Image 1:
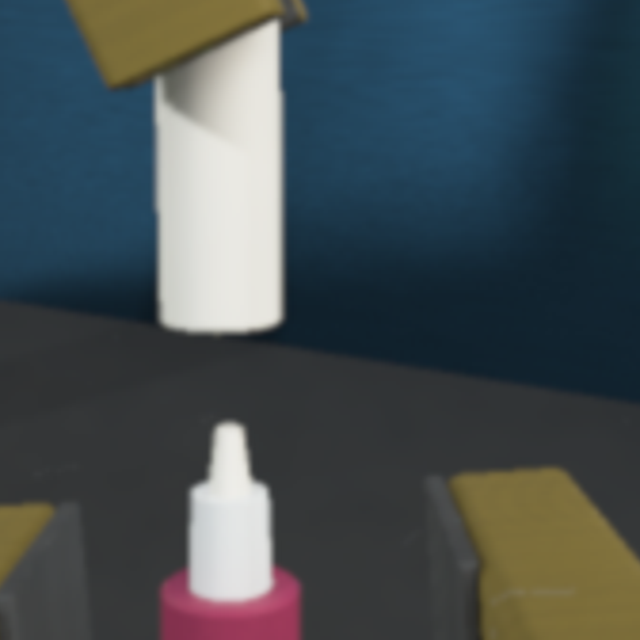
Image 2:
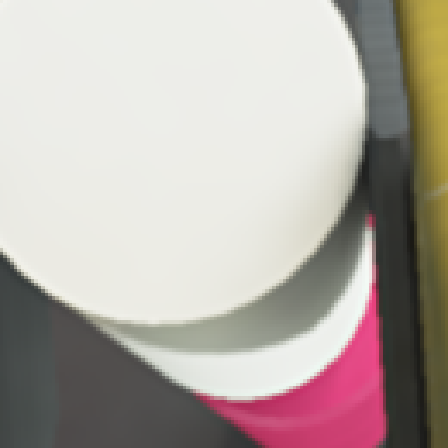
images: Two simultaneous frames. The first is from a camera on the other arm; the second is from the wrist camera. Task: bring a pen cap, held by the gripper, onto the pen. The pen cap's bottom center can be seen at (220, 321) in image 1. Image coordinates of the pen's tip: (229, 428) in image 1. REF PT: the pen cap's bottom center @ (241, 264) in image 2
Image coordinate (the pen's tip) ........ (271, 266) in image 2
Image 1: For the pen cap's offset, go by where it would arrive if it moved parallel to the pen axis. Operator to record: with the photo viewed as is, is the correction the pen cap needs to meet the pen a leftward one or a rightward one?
Rightward

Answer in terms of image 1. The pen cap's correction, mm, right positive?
0.8 mm
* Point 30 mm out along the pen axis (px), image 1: (226, 151)

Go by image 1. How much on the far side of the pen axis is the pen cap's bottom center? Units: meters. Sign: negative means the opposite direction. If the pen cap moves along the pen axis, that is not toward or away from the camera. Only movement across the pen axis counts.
0.0012

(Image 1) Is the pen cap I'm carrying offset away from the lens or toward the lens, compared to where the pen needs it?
It's offset away from the lens.
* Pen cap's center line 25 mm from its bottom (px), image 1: (217, 86)
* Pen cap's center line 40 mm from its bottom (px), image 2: (183, 155)
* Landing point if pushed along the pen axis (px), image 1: (221, 425)
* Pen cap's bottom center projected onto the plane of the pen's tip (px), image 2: (253, 286)
